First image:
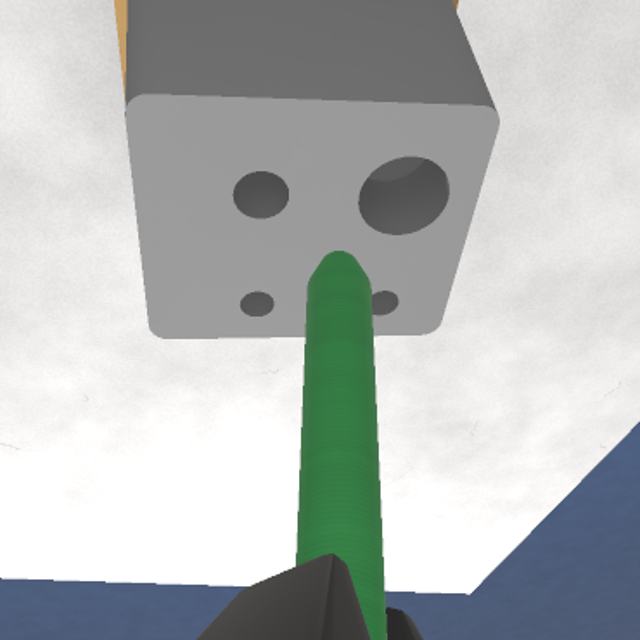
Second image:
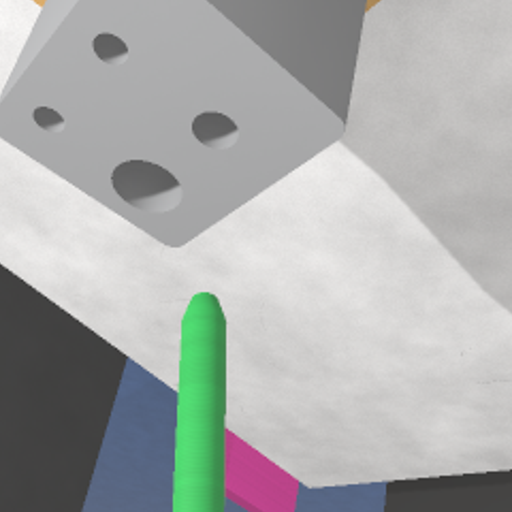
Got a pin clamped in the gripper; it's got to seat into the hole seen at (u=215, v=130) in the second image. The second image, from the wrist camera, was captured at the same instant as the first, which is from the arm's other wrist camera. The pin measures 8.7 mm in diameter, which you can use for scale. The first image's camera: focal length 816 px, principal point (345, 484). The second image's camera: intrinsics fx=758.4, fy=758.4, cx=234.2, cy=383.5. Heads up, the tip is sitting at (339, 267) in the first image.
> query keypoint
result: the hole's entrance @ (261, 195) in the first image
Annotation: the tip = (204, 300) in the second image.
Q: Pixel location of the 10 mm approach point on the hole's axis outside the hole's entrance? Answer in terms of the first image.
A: (266, 234)
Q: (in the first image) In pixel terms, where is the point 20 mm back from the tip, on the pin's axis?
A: (339, 361)
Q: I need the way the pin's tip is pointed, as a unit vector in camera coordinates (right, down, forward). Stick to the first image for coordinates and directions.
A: [-0.01, -0.75, 0.66]
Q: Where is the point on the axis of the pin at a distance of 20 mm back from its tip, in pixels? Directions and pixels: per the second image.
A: (202, 388)
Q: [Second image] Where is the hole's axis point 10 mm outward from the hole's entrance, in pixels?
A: (205, 167)
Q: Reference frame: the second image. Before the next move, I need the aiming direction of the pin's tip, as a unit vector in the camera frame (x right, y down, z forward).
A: [0.00, -0.86, 0.51]
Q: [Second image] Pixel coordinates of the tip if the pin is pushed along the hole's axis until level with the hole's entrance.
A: (234, 182)
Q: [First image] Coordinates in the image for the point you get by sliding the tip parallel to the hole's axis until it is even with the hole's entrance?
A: (313, 133)
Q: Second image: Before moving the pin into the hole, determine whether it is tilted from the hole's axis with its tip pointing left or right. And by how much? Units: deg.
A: 10° left
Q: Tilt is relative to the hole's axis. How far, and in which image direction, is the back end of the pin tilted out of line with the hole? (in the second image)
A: 10° to the right
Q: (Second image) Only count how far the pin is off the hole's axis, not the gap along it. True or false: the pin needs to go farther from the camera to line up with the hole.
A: False
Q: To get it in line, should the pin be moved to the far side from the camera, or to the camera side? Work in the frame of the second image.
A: To the camera side, 13 mm.
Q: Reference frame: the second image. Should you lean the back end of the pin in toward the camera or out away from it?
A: away
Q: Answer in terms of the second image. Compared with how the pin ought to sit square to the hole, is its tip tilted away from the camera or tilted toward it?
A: Away from the camera
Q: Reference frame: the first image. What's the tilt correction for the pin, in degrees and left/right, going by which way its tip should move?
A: 7° left
